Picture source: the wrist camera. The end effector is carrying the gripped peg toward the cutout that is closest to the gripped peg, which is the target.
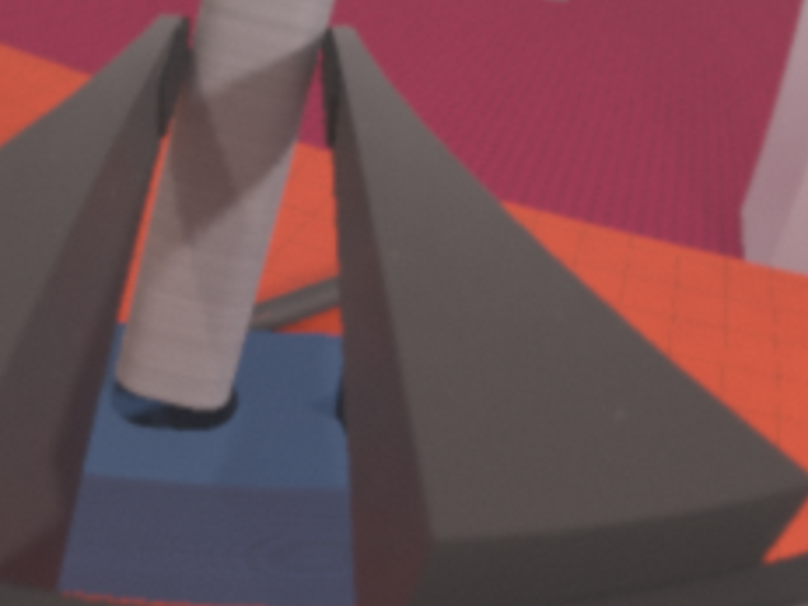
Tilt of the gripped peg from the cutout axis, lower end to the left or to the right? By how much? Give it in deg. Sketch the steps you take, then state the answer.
Lower end at (172, 384)
50 mm back along its center line: (227, 159)
If it were straight, that would be at (167, 182)
The difference has a component of 62.4 px to the right
At about 5.58 px/mm, that's 62.4 / 5.58 = 11.2 mm
Its top leans asin(11.2 / 50) = 13° that way, so its lower end points to the left
=> 13° left
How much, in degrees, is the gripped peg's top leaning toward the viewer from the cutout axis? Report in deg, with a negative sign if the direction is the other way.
-15
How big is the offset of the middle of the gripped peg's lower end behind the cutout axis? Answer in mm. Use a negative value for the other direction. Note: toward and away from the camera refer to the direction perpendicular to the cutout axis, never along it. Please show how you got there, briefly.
Lower end at (172, 384), cutout at (174, 398)
Gap along the axis ≈ 4.4 mm
Pushed straight in, it lands at (172, 398)
Its miss has a component of 0.3 px away from the viewer
Scale that way ≈ 3.43 px/mm
Offset = 0.3 / 3.43 = 0.1 mm
=> 0.1
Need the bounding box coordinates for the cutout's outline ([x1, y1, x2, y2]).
[110, 368, 237, 431]
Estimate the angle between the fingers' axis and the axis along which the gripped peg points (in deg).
107
